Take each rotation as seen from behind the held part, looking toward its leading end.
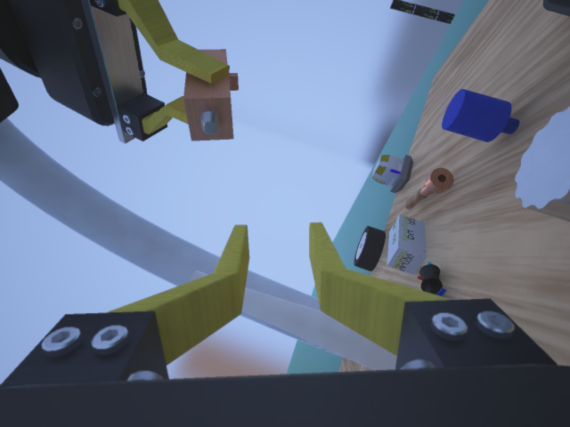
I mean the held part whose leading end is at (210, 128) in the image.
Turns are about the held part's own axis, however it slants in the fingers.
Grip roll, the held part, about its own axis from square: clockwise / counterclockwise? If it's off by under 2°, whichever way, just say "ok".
clockwise
